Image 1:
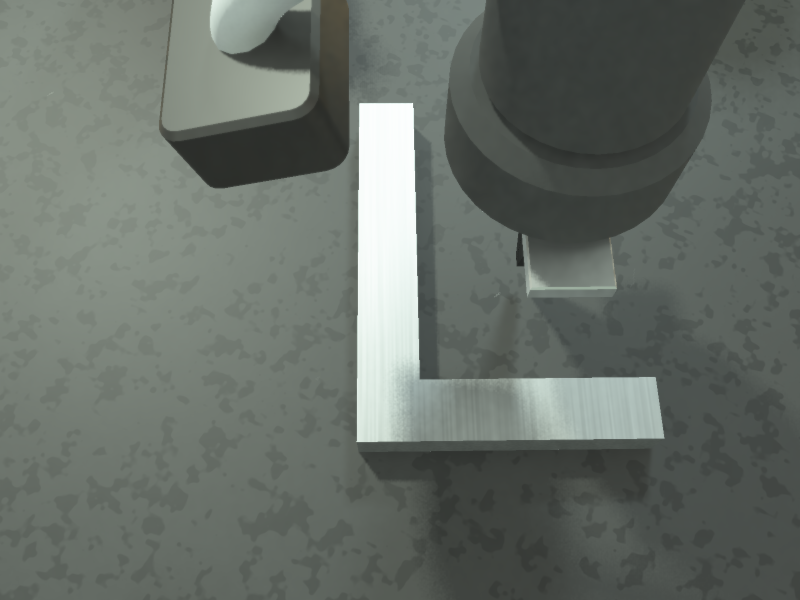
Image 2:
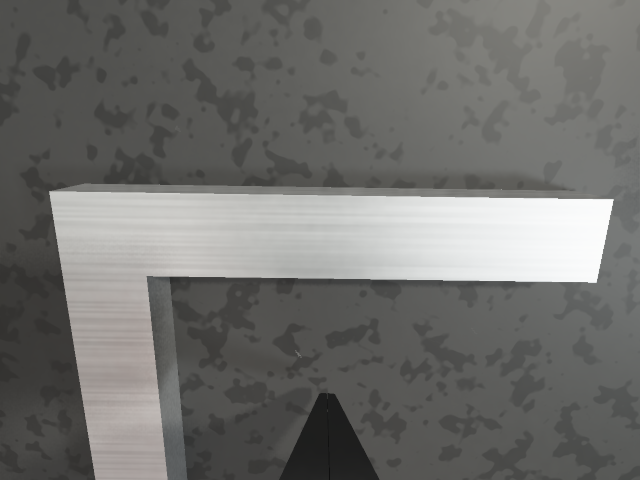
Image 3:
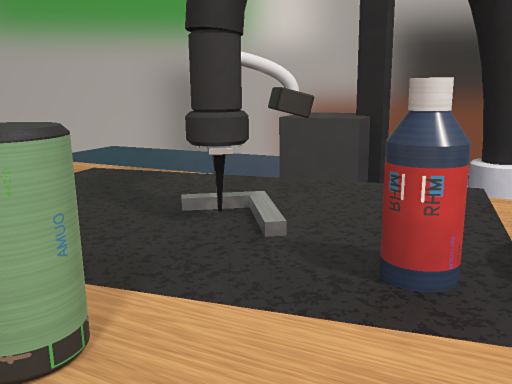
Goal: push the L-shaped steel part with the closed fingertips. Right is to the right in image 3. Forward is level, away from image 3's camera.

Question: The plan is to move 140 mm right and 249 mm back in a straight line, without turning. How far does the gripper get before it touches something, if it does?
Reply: About 145 mm
